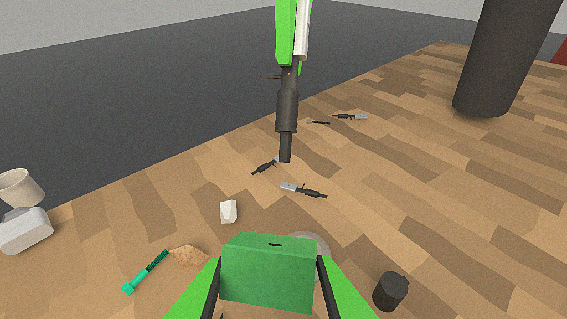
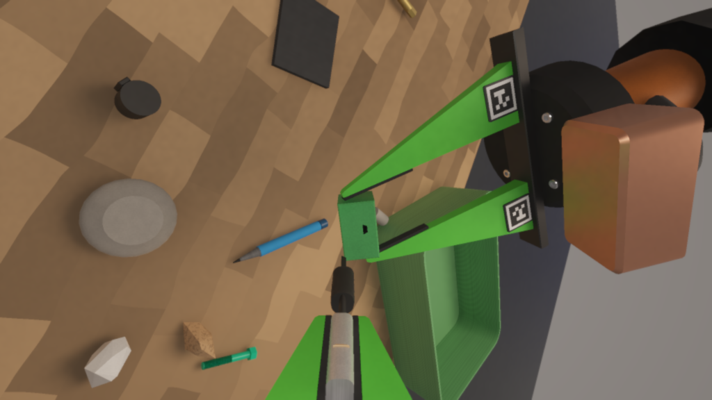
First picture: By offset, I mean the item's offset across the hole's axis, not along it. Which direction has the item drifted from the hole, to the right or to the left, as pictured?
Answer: It has drifted to the right.
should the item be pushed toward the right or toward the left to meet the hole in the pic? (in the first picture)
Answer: toward the left
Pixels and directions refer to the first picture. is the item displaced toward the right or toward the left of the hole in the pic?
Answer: toward the right
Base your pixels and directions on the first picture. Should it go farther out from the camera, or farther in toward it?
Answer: Farther in toward the camera, 9.1 mm.
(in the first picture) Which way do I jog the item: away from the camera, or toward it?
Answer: toward
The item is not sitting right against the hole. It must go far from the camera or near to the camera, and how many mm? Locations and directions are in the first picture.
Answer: Near to the camera, by 9.1 mm.
